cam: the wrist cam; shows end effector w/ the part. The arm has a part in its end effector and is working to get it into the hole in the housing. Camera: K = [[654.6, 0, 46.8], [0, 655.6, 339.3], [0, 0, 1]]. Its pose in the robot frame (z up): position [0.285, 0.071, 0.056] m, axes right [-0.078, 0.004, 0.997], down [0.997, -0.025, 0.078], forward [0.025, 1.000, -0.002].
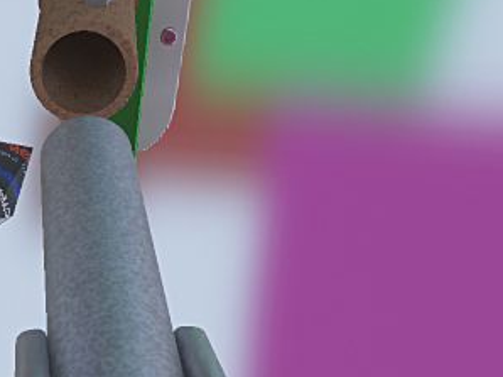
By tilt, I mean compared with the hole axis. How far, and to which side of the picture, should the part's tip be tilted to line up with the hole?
5° to the right
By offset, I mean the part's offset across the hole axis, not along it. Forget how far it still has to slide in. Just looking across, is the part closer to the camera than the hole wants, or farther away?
farther away
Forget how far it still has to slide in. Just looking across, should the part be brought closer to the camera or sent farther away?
closer
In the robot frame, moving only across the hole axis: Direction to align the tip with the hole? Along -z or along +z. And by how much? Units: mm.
2 mm -z
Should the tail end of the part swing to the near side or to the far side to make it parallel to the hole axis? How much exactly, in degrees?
1 degree to the far side
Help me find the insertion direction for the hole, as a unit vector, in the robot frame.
[-0.72, 0.70, 0.01]
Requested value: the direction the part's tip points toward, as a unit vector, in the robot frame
[-0.70, 0.71, -0.09]
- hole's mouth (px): [83, 74]
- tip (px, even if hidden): [85, 154]
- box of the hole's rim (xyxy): [41, 30, 126, 113]
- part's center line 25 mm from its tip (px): [95, 228]
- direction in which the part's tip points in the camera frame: [-0.03, -0.72, 0.69]
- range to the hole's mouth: 15.6 cm
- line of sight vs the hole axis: 25 degrees
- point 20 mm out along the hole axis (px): [80, 120]
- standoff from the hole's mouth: 23 mm
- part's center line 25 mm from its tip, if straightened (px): [81, 231]
